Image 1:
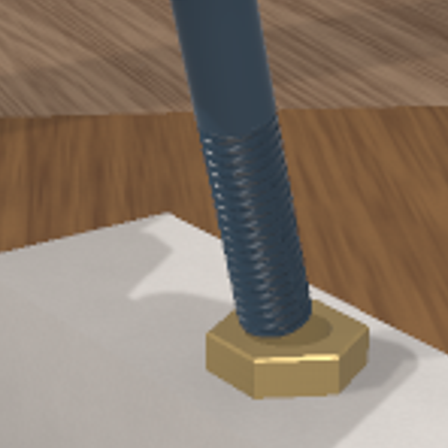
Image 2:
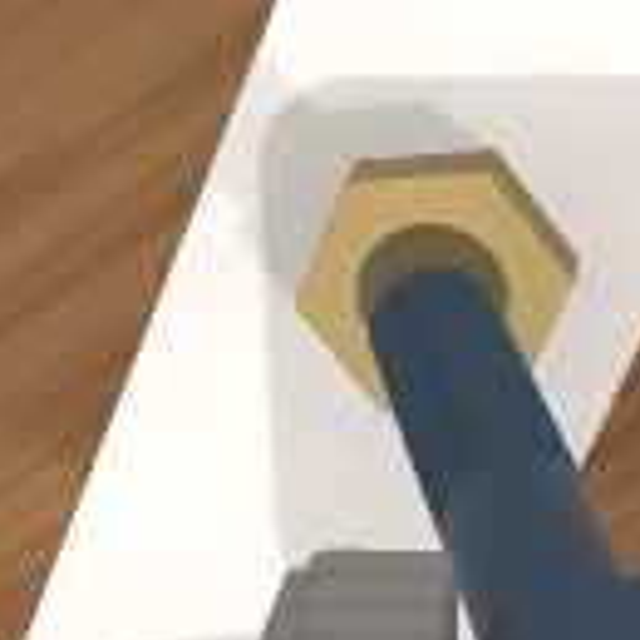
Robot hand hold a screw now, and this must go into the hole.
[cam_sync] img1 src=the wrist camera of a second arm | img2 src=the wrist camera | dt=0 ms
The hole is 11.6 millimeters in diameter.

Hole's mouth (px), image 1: [287, 328]
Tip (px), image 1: [275, 315]
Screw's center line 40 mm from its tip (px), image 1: [223, 47]
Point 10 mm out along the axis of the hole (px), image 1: [288, 256]
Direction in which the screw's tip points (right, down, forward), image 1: [0.15, 0.77, 0.62]
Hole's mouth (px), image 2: [432, 296]
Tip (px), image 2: [433, 325]
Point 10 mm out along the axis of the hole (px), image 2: [412, 351]
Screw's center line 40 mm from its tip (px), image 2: [549, 597]
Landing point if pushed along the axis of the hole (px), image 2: [436, 317]
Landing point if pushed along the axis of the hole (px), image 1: [275, 326]
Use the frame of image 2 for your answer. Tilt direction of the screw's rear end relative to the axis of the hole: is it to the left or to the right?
Right
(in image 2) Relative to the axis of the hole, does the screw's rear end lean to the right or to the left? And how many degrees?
Right, 17°
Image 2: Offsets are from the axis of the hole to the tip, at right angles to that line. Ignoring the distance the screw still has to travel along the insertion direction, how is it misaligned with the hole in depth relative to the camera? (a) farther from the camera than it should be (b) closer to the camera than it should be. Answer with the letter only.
a
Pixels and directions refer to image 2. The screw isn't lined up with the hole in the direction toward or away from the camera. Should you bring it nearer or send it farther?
Nearer
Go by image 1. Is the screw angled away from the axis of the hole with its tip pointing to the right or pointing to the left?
Right
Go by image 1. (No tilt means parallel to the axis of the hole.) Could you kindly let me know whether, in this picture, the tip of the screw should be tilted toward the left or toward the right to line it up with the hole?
The tip should be tilted toward the left.
